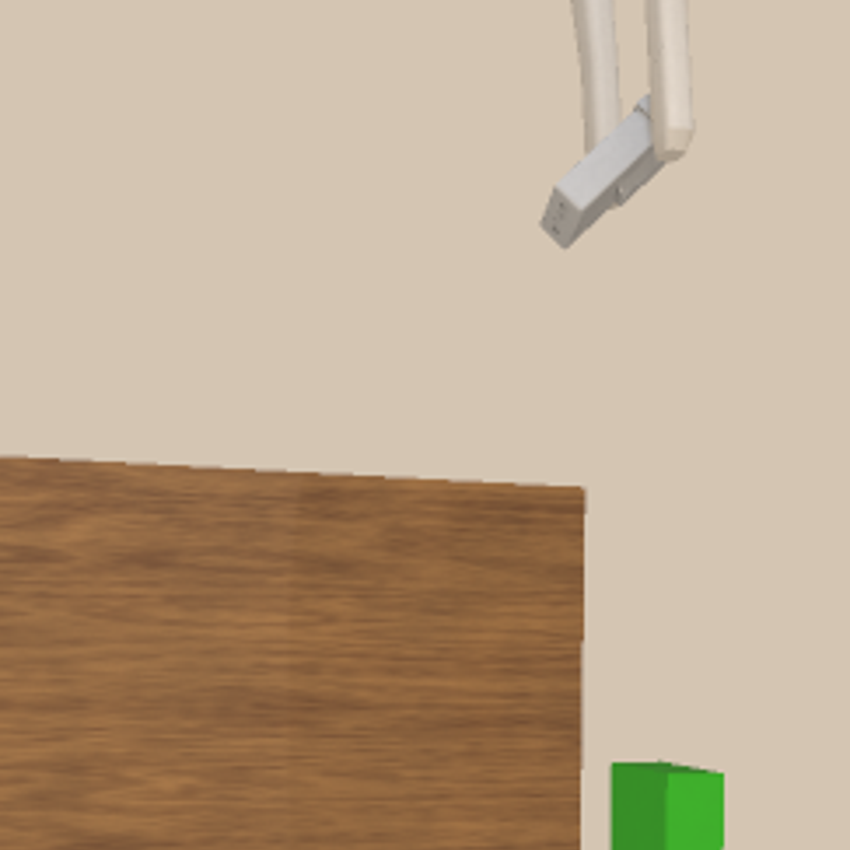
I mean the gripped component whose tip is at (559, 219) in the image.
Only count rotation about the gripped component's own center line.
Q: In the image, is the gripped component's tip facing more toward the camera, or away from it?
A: toward
